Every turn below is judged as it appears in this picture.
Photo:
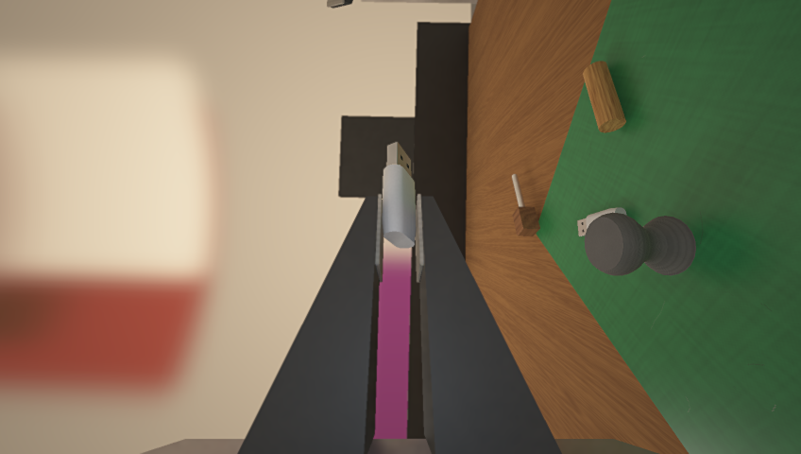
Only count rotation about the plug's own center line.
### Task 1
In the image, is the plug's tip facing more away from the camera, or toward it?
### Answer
Away
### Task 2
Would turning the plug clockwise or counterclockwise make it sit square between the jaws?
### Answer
Clockwise
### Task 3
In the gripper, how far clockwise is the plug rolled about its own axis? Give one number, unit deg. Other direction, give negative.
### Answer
-28
